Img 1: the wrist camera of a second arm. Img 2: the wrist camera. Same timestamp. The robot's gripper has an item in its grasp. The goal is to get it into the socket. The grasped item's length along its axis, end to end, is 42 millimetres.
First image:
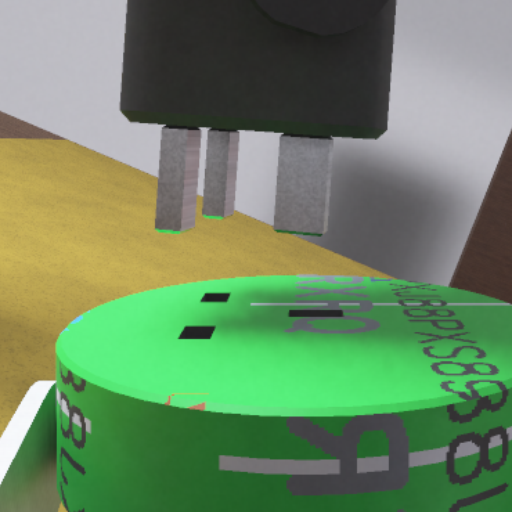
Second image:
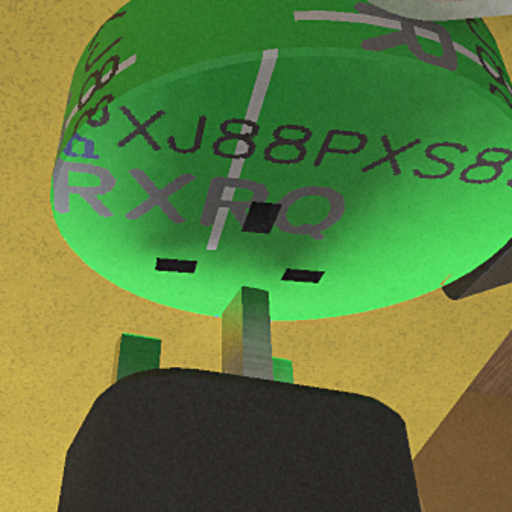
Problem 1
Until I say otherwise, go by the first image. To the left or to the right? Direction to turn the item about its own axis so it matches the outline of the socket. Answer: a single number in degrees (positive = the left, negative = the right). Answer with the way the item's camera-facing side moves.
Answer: -10
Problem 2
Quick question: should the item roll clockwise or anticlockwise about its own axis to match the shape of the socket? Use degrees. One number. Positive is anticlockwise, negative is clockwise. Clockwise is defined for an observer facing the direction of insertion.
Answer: 10
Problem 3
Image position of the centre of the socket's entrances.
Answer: (268,313)
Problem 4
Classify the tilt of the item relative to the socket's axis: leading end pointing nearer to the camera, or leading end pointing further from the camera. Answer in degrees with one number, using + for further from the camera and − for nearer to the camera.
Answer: 0
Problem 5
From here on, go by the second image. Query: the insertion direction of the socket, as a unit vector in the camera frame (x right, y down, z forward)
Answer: [0.00, -0.79, 0.61]
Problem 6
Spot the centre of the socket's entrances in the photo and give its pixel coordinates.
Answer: (251,243)
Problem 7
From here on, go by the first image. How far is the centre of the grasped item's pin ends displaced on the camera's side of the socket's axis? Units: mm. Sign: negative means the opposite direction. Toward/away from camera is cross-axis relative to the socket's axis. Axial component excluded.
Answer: -3.8
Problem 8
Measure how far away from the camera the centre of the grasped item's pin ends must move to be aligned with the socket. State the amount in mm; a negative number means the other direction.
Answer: -3.8
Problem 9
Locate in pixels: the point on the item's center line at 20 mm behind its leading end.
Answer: (263,105)
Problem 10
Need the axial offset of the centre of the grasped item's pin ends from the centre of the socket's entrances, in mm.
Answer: 12.7
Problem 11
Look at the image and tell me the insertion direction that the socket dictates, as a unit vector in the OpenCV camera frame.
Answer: [0.00, 1.00, 0.02]
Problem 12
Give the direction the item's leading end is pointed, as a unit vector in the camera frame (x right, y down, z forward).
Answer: [-0.07, 1.00, 0.00]
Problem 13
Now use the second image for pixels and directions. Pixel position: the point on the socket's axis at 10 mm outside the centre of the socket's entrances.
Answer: (253,301)
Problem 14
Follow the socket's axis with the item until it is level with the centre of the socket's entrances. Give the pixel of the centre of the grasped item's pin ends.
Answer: (226,248)
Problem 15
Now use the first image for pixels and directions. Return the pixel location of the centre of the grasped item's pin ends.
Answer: (254,229)
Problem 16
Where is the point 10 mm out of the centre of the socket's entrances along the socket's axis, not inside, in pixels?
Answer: (268,249)
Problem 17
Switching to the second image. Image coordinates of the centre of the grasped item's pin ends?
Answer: (226,323)
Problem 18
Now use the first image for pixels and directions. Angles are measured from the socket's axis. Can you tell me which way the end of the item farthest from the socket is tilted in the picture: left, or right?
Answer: Right
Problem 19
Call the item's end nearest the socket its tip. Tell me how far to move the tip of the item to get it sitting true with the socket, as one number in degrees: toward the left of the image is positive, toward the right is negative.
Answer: -4°
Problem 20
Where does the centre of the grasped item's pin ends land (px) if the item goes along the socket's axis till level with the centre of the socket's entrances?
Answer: (254,307)
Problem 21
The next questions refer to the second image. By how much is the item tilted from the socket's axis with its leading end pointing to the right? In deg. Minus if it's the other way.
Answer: 0
